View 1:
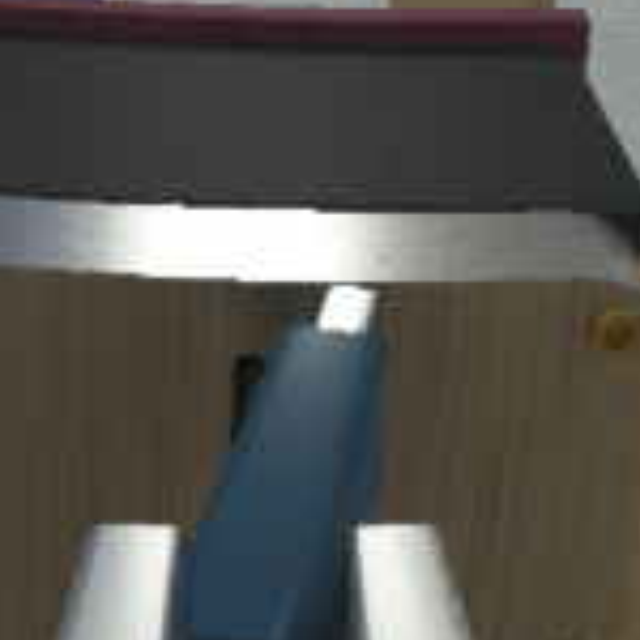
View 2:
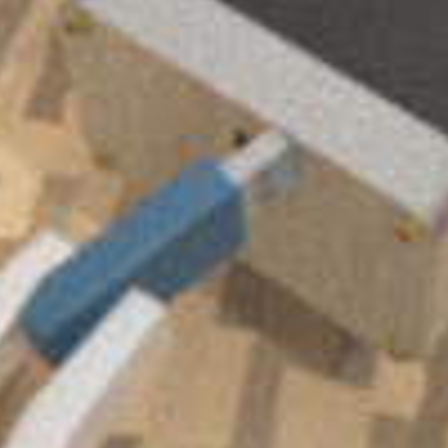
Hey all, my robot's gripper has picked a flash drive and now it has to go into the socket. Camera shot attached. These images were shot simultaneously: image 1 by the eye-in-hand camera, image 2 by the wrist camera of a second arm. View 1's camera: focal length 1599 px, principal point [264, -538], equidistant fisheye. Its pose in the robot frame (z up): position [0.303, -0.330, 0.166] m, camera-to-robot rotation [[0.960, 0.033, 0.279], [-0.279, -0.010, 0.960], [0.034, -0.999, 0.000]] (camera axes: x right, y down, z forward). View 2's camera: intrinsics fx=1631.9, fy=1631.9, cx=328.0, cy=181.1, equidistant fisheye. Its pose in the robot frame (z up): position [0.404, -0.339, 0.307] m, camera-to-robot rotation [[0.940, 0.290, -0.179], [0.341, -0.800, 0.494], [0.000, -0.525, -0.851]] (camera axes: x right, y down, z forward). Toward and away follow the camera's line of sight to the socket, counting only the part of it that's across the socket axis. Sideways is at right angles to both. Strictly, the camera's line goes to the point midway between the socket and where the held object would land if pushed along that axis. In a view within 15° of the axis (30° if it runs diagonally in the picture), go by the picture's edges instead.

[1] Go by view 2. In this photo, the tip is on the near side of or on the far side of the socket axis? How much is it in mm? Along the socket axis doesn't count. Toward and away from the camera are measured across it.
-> 10.6 mm to the near side
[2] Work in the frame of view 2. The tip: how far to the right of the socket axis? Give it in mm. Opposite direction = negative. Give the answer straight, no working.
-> 4.3
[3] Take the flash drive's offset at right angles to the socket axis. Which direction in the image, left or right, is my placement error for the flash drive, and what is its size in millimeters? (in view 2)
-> Right, 4.3 mm
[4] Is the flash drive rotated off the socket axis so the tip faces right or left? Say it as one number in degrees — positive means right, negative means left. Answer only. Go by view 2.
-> 11
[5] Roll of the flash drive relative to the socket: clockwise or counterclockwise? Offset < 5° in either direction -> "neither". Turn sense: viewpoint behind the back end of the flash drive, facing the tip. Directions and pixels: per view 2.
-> neither
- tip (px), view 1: [353, 343]
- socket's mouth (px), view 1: [259, 410]
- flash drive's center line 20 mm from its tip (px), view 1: [314, 464]
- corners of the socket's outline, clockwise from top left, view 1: [234, 354], [290, 356], [285, 463], [230, 462]
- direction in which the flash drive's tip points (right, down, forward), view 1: [0.20, 0.01, 0.98]
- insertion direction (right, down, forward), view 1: [0.00, 0.00, 1.00]
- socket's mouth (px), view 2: [248, 155]
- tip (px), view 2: [283, 155]
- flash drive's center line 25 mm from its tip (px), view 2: [163, 247]
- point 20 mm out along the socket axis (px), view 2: [172, 240]
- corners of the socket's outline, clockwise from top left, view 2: [234, 127], [259, 142], [261, 183], [237, 168]
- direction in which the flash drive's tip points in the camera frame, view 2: [0.74, -0.57, 0.36]
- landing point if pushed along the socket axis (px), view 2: [285, 153]
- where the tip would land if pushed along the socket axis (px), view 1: [352, 340]
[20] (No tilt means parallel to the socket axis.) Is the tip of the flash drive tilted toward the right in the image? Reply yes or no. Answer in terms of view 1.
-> yes
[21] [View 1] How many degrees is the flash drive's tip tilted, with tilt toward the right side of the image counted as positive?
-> 11°
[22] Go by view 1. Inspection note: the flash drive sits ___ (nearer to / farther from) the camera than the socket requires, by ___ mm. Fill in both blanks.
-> Nearer to, 7.5 mm
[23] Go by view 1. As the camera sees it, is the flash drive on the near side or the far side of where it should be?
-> the near side
